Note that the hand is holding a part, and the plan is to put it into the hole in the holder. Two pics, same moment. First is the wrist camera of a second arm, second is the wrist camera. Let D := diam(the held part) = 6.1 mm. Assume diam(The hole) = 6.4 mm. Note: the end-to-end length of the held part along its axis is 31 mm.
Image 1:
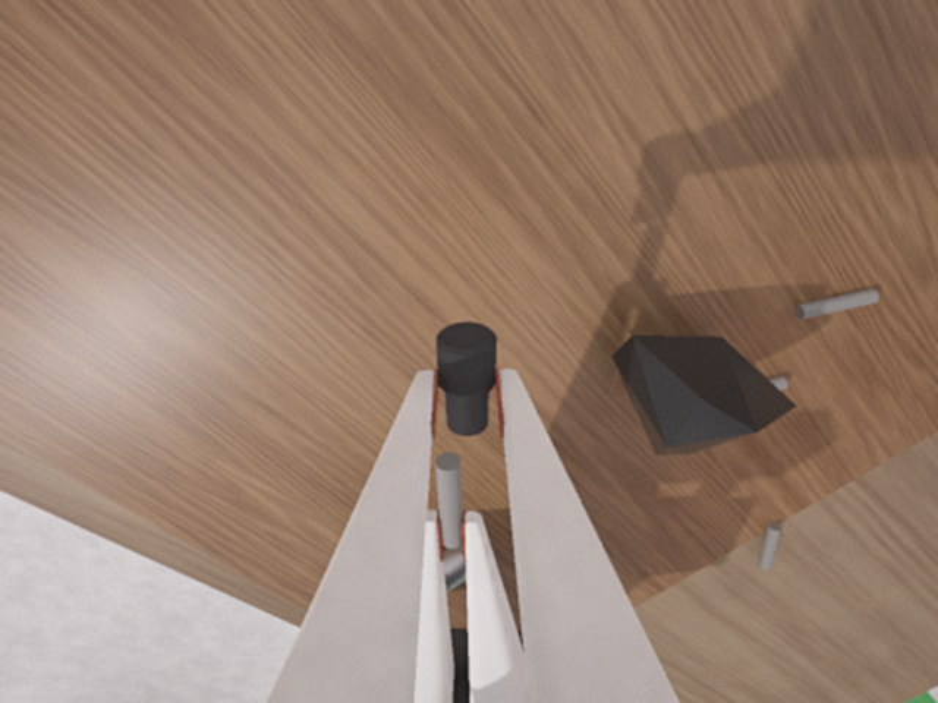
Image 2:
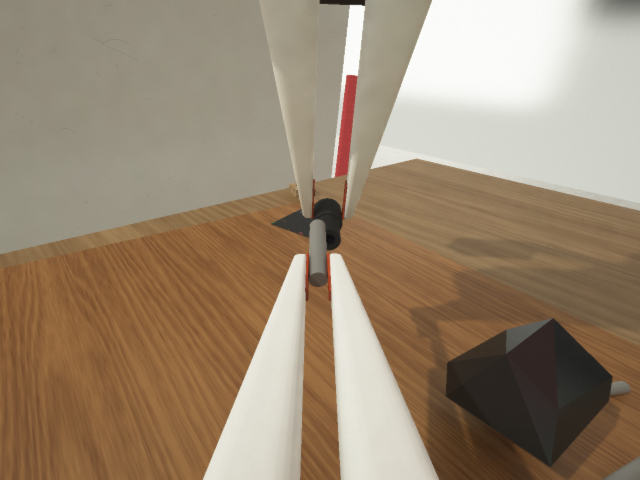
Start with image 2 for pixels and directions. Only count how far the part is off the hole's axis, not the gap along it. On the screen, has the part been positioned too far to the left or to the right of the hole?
It has been positioned too far to the left.

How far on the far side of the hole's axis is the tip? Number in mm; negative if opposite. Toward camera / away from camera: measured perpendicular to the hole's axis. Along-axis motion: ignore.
-10

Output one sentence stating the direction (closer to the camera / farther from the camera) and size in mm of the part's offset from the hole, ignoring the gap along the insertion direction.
The part is 10 mm closer to the camera.

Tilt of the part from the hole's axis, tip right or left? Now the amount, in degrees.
Left, 1°
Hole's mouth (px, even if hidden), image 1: (467, 421)
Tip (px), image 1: (447, 461)
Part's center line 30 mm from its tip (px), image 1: (452, 537)
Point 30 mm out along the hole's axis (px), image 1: (468, 498)
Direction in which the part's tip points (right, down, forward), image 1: [-0.02, -0.83, -0.55]
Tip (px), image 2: (317, 226)
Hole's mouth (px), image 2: (328, 240)
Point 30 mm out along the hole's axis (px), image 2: (330, 291)
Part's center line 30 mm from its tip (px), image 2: (318, 278)
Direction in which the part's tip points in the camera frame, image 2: [-0.01, -0.58, 0.82]
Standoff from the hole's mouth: 4 mm
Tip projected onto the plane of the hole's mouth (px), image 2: (317, 220)
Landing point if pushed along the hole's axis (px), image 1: (447, 449)
